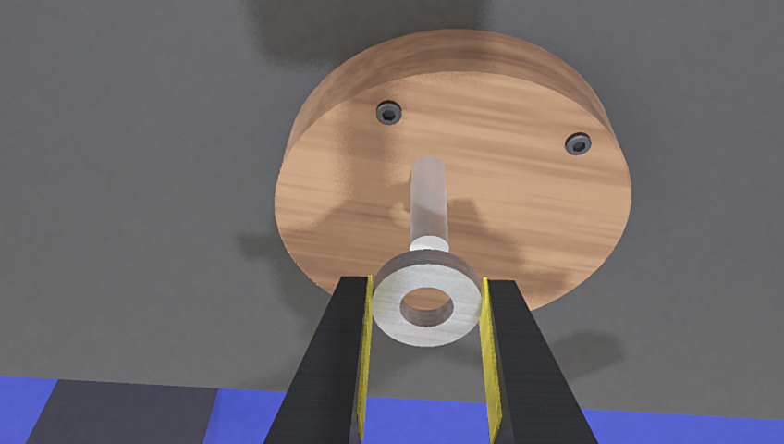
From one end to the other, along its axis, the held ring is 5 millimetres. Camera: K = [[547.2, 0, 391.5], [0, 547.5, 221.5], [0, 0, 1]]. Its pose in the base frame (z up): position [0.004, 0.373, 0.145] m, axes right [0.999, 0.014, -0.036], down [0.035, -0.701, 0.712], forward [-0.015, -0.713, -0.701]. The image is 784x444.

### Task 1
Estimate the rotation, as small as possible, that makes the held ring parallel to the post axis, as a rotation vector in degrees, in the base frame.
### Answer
[11, 0, 0]
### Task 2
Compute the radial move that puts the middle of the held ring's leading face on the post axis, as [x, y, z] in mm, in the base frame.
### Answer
[1.2, -4.2, 0.0]
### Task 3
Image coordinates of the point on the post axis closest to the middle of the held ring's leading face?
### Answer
(430, 302)
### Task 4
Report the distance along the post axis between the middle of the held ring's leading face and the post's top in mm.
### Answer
16.1 mm
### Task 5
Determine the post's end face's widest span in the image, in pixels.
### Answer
39
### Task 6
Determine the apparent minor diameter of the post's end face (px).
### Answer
26
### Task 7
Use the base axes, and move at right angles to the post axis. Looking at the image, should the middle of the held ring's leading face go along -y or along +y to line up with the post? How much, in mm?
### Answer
4.2 mm -y
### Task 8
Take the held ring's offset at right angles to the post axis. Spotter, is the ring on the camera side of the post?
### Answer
Yes
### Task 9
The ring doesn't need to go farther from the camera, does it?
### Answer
Yes, it does.
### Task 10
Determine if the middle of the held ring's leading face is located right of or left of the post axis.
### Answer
Left
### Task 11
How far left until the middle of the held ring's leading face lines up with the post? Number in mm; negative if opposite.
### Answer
-0.9
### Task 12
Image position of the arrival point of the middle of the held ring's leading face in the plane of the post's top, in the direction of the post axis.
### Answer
(425, 237)
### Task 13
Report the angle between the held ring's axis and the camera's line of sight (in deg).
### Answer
41
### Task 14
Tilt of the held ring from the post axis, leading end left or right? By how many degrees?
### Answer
1 degree left
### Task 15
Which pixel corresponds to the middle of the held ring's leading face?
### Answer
(426, 290)
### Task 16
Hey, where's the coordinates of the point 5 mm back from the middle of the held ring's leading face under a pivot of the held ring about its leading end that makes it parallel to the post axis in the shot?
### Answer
(426, 309)
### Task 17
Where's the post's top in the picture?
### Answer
(429, 248)
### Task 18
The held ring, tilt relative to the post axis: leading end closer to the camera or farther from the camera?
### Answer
Farther
